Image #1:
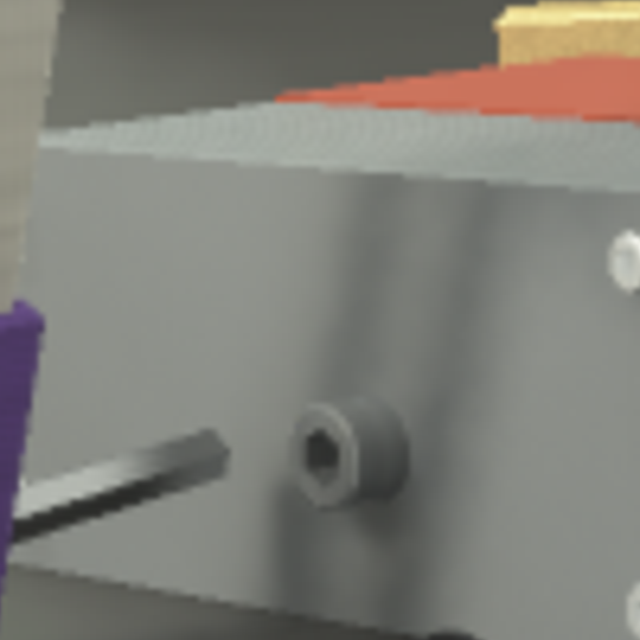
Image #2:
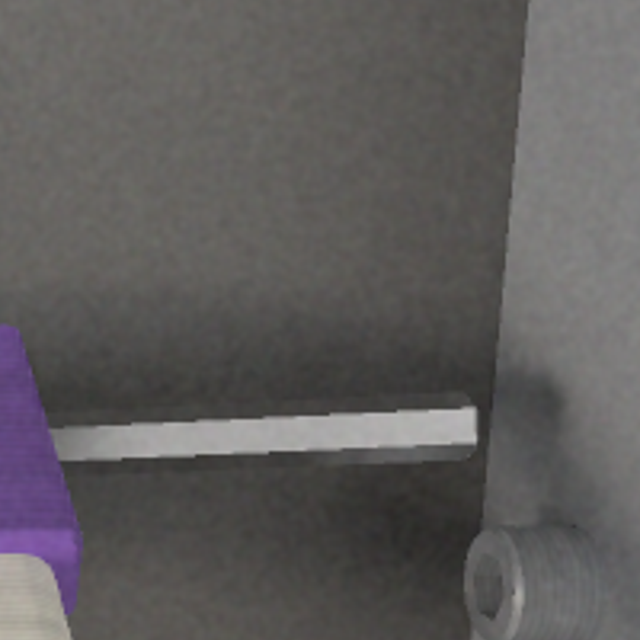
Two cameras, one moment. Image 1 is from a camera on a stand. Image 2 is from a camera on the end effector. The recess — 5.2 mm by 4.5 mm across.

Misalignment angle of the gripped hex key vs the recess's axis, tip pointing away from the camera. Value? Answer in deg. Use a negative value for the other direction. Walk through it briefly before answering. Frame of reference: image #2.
Tip at (470, 425)
20 mm back along its center line: (175, 439)
If it were straight, that would be at (180, 425)
The difference has a component of 7.0 px away from the camera
At about 3.53 px/mm, that's 7.0 / 3.53 = 2.0 mm
Its rear end leans asin(2.0 / 20) = 6° that way, so its tip points towards the camera
Answer: -6

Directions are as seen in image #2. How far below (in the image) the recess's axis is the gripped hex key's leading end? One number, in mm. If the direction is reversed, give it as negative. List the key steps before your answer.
Tip at (470, 425), recess at (488, 586)
Gap along the axis ≈ 2.1 mm
Pushed straight in, it lands at (501, 425)
Its miss has a component of 160.9 px up in the image
Scale that way ≈ 13.84 px/mm
Offset = 160.9 / 13.84 = 11.6 mm
Answer: -11.6

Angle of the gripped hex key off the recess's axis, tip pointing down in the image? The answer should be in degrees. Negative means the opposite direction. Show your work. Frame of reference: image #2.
Tip at (470, 425)
20 mm back along its center line: (175, 439)
If it were straight, that would be at (180, 425)
The difference has a component of 12.5 px down in the image
At about 13.49 px/mm, that's 12.5 / 13.49 = 0.9 mm
Its rear end leans asin(0.9 / 20) = 3° that way, so its tip points up in the image
Answer: -3

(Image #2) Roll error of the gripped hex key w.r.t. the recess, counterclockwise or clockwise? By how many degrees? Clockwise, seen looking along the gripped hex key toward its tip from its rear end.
19 degrees clockwise

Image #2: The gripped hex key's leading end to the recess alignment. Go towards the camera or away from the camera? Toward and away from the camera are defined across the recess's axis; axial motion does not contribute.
away
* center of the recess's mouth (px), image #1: (321, 458)
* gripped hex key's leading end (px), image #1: (213, 452)
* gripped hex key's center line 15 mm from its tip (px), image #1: (81, 494)
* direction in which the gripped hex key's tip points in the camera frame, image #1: [0.74, -0.22, 0.63]
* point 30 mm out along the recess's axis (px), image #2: (63, 580)
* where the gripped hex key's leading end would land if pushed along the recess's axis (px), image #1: (232, 449)
